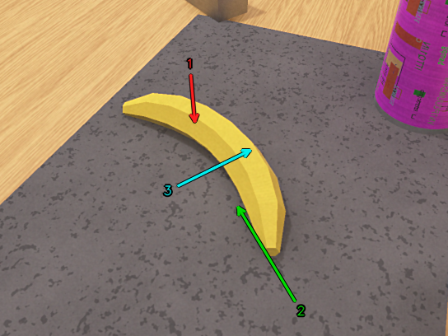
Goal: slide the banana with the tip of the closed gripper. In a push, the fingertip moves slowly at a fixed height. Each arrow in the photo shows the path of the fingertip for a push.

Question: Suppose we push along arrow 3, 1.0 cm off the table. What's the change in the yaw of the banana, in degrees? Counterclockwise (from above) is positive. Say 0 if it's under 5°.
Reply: 25
